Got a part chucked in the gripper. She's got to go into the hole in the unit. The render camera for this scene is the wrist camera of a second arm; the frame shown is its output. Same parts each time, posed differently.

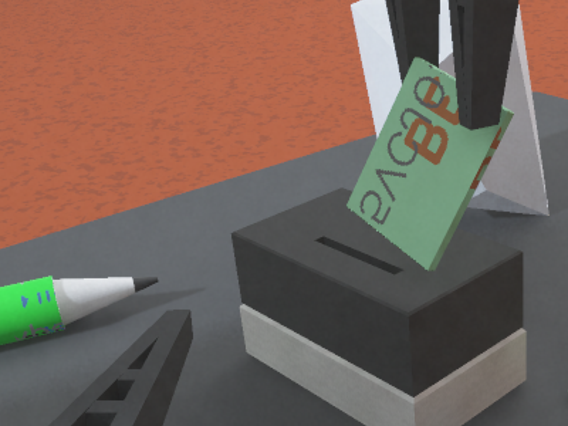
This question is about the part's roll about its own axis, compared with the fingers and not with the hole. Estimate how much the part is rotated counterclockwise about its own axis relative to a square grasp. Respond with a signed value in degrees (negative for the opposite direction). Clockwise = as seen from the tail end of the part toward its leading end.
20
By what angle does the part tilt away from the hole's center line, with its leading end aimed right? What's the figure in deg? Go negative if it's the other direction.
-29
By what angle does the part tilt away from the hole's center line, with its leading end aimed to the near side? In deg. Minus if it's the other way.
5
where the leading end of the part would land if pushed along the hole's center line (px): (391, 276)
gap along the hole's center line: 8 mm

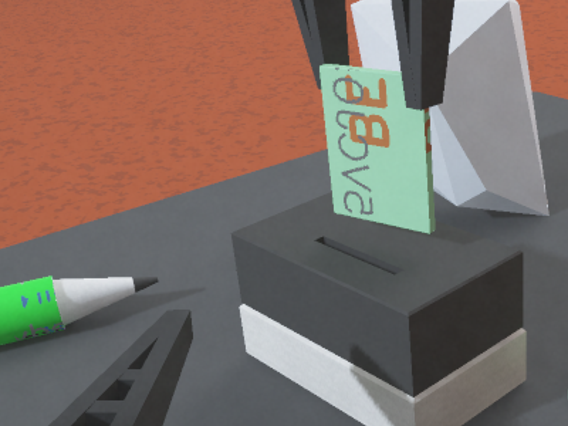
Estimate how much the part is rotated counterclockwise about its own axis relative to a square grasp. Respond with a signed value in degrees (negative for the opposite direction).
15
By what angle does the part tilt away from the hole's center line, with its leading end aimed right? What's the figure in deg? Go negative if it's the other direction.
0
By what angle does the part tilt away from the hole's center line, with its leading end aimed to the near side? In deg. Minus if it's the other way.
0
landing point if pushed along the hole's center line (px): (384, 241)
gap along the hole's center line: 5 mm
